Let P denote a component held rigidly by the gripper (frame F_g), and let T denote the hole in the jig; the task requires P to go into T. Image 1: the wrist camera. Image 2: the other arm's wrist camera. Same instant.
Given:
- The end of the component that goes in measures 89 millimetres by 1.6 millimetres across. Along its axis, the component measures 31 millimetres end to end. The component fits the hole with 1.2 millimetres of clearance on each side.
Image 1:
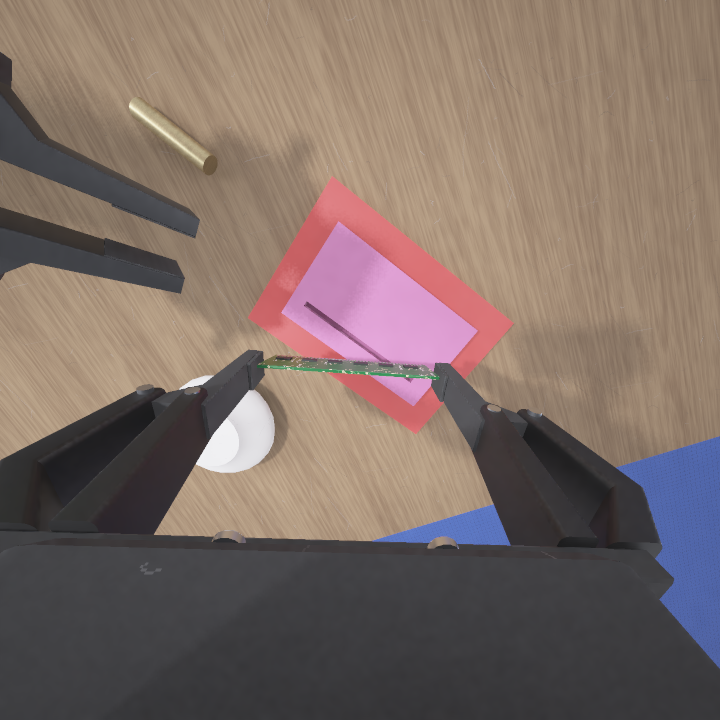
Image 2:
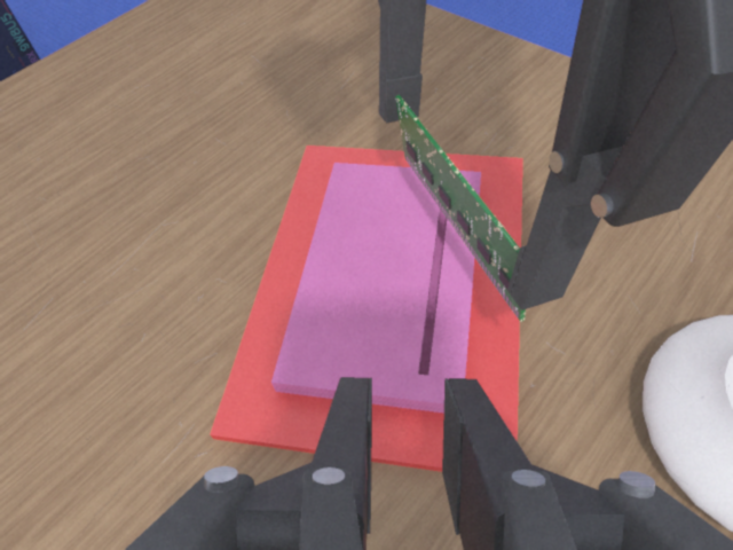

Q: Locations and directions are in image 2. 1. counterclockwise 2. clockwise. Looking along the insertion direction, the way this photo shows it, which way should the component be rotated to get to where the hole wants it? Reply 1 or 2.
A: 2

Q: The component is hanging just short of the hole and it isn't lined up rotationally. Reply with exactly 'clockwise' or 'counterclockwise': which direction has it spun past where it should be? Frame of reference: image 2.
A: counterclockwise

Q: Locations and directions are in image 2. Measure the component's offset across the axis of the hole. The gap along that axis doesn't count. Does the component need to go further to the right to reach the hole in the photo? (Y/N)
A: N

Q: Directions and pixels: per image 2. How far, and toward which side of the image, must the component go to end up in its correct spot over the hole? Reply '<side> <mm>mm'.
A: left 7.1mm
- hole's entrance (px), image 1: [360, 343]
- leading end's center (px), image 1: [351, 361]
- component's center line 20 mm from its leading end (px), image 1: [350, 367]
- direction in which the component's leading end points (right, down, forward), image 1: [-0.03, -0.20, 0.98]
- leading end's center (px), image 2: [457, 229]
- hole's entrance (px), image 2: [435, 272]
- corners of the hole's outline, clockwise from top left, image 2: [441, 190], [450, 191], [428, 375], [417, 374]
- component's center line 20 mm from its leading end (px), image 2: [454, 190]
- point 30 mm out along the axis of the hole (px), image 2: [437, 223]
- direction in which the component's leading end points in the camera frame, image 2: [0.16, 0.60, 0.79]
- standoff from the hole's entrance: 27.7 mm
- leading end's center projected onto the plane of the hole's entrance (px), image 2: [453, 274]
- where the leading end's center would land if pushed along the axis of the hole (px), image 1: [354, 351]

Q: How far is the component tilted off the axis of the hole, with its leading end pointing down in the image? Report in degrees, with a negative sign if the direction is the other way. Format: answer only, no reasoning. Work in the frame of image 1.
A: 4

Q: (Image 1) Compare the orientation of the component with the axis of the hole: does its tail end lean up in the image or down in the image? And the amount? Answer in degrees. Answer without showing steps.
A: 4 degrees up
